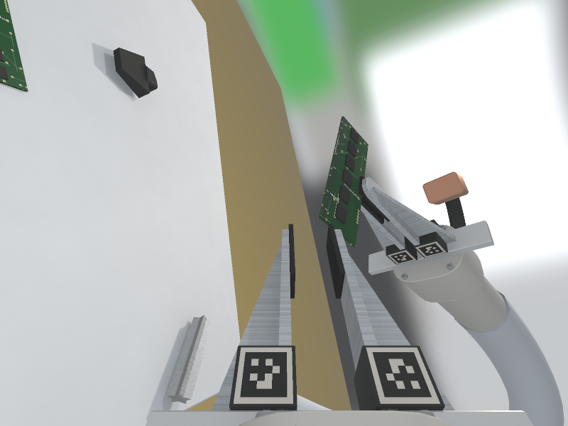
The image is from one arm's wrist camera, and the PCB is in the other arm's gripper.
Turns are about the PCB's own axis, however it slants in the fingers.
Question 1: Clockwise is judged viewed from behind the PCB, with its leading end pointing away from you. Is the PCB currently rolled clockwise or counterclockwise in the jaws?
counterclockwise
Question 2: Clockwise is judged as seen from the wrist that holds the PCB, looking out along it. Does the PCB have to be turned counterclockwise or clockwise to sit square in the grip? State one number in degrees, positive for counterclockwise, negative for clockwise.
-4
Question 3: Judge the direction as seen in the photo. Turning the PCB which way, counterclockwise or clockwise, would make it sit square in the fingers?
counterclockwise
